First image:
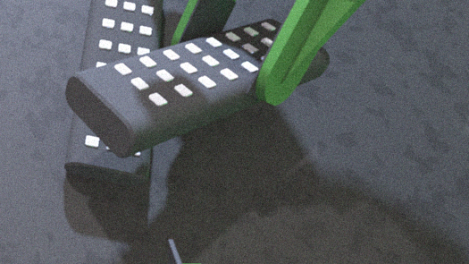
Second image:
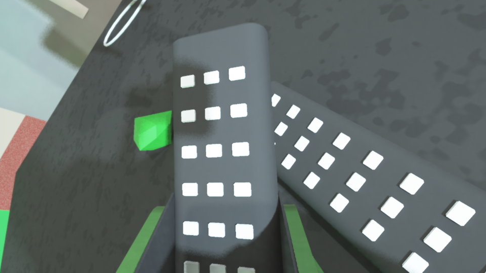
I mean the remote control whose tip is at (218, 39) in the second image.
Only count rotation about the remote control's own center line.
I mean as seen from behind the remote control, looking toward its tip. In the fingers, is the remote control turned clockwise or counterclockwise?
counterclockwise
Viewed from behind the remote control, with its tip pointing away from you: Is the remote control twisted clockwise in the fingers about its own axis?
no
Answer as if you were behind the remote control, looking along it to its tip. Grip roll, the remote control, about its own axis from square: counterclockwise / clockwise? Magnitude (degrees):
counterclockwise, 15°
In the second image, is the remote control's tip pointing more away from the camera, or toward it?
away
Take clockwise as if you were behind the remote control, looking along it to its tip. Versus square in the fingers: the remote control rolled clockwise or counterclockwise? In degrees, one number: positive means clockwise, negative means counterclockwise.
-15
